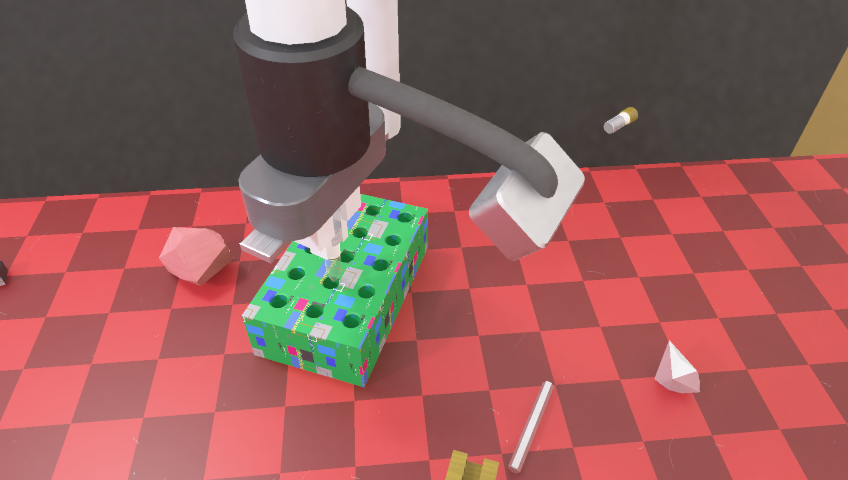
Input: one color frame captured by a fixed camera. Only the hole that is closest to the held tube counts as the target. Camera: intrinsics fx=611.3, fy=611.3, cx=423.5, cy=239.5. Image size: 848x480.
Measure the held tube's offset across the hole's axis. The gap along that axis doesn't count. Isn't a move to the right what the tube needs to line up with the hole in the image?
No
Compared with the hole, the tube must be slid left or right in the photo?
Left
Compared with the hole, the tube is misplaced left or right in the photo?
Right
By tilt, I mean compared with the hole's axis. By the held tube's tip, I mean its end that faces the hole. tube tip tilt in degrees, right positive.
-3
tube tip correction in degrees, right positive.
3
